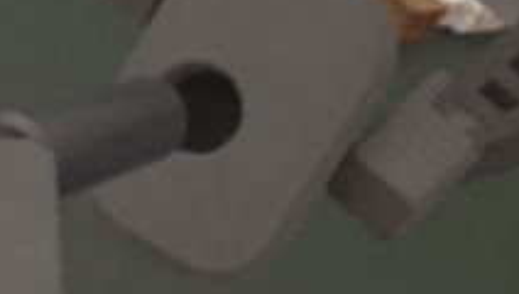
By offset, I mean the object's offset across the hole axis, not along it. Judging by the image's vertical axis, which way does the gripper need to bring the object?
Up
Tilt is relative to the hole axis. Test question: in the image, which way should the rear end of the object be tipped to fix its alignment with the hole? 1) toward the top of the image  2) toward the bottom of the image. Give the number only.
1
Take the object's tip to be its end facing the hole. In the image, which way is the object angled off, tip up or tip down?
Tip up
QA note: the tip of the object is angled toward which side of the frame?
Right
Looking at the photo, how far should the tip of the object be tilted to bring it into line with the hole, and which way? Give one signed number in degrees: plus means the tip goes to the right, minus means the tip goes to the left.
-15°
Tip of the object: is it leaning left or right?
Right.
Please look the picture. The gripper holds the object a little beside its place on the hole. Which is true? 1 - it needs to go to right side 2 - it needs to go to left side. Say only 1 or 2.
1
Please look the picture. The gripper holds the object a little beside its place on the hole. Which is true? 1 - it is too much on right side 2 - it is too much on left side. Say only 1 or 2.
2
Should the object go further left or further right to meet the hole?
right
